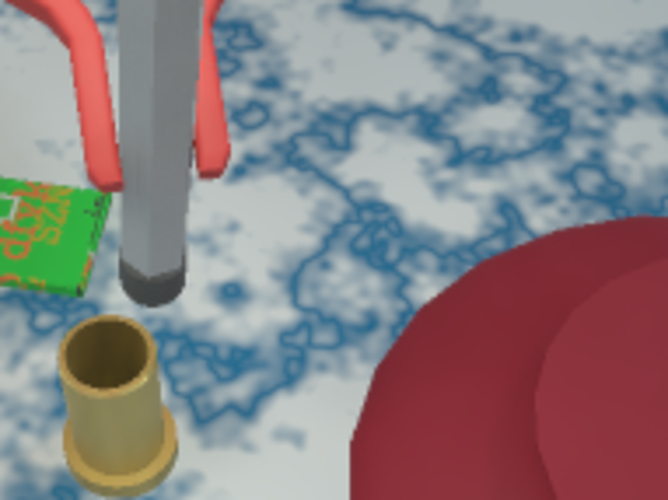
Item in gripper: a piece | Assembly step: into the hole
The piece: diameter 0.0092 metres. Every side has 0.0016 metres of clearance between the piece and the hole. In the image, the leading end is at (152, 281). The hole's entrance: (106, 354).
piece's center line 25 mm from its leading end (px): (155, 181)
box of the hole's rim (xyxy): [65, 319, 148, 389]
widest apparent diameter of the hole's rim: 84 px
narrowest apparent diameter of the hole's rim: 69 px
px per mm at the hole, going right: 6.8
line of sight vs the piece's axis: 28.7°
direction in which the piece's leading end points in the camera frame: [-0.03, 0.33, 0.94]
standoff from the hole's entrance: 11.7 mm
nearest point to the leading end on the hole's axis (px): (99, 306)
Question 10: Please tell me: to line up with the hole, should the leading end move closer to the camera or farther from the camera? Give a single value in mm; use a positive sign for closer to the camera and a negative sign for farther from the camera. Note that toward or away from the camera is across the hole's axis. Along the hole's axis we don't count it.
+3.3
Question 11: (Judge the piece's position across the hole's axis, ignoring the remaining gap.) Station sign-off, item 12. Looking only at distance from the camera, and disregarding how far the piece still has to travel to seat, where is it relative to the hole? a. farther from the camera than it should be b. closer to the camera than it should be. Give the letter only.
a
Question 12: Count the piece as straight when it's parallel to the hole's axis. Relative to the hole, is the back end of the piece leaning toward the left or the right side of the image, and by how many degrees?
Toward the right side, 3.1 degrees
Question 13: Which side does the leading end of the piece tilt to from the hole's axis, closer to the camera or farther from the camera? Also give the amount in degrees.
9.4° farther
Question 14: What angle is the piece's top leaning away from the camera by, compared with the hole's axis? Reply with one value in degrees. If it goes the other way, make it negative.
-9.4
